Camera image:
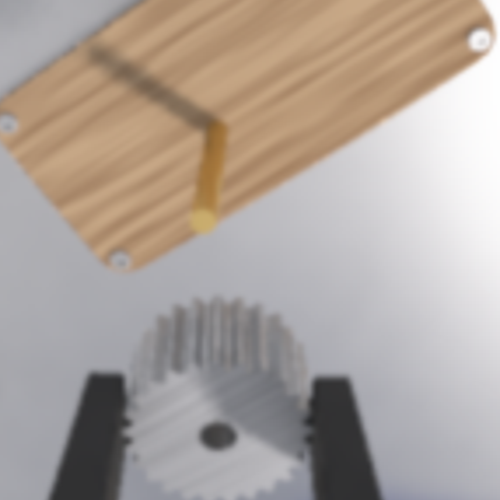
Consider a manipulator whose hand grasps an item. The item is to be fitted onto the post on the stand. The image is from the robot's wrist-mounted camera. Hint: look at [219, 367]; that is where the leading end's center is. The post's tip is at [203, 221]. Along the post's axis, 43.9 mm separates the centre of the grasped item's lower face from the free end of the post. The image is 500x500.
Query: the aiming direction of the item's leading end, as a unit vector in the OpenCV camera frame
[0.03, -0.35, 0.94]
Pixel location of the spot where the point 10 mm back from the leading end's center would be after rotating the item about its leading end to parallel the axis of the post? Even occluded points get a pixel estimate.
[215, 406]
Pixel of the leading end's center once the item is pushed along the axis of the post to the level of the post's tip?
[232, 233]
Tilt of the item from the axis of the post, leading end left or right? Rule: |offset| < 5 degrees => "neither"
neither
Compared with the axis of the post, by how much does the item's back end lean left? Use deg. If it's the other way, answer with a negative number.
-3
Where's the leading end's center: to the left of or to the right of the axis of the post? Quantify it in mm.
6.0 mm right
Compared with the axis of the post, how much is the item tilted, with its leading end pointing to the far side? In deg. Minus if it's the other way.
+1
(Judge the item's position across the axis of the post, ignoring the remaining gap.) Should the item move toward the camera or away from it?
toward
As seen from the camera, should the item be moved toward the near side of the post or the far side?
near
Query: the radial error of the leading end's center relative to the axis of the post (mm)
6.3
